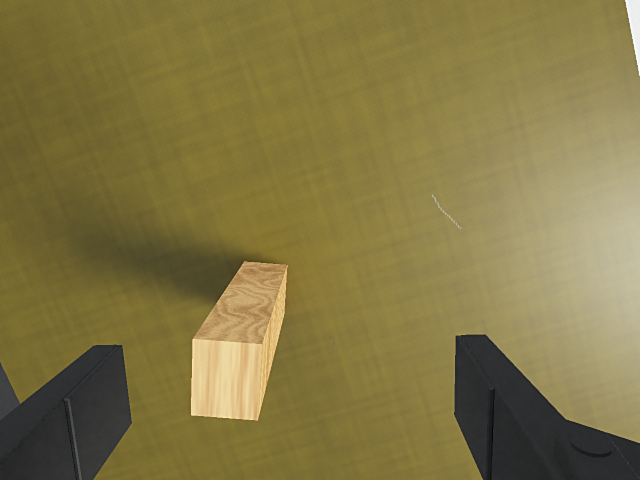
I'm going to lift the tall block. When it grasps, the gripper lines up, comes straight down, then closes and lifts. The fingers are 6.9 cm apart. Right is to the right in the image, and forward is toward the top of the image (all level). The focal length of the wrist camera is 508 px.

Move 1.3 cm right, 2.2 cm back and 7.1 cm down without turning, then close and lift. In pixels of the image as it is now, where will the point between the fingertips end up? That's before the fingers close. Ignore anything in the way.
[340, 342]

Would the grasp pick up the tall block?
No.

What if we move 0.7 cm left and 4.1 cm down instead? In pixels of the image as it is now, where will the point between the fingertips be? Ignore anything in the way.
[275, 313]

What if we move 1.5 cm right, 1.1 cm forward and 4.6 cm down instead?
[351, 273]

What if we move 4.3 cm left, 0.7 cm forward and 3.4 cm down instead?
[141, 297]

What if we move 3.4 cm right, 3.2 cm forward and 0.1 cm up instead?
[460, 230]
